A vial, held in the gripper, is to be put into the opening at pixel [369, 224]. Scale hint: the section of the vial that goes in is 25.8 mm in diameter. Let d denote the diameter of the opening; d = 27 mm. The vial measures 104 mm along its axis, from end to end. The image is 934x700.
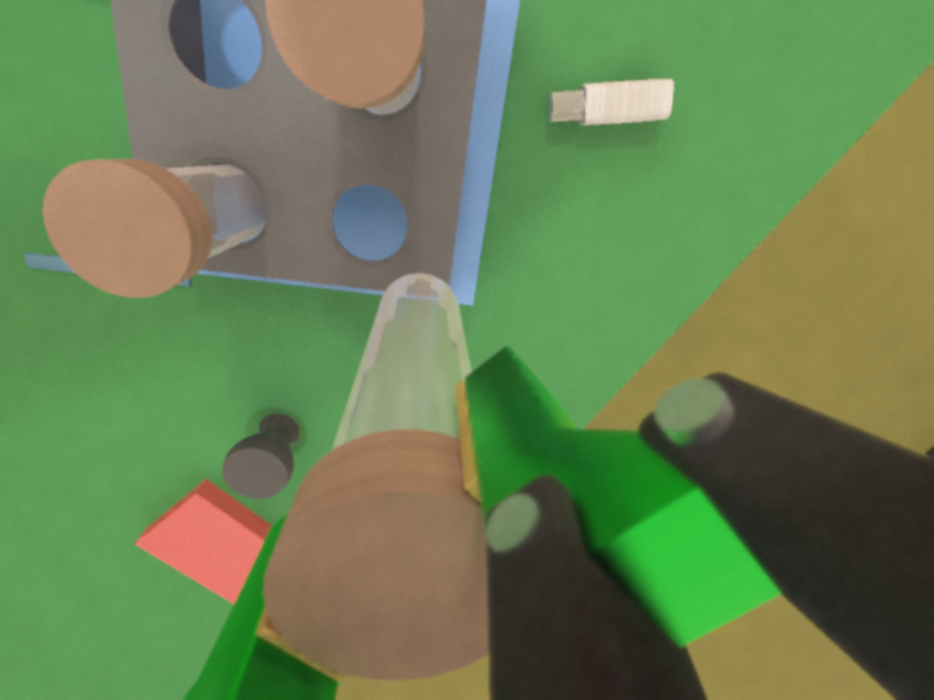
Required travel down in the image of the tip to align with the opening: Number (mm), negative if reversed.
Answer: -24
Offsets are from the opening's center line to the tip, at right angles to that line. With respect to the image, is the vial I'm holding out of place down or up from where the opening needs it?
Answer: down
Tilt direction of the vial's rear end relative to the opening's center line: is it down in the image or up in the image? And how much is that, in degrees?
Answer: 0°
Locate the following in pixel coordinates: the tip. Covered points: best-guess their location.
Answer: (419, 311)
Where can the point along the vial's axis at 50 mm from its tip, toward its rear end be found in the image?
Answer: (415, 380)
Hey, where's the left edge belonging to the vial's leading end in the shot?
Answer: (384, 312)
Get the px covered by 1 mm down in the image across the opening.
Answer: 2.9
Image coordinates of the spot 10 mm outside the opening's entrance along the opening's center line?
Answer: (365, 229)
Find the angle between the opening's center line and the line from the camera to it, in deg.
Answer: 11°
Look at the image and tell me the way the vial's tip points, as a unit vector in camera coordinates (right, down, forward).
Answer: [-0.08, -0.40, 0.91]
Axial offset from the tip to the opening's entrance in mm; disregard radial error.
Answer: Unclear from nearly end-on: roughly 22 to 40 mm. A look from the side would settle it.
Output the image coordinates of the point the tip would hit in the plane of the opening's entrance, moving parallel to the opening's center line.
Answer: (421, 288)
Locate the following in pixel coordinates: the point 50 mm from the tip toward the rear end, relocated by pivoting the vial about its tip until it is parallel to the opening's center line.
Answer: (413, 382)
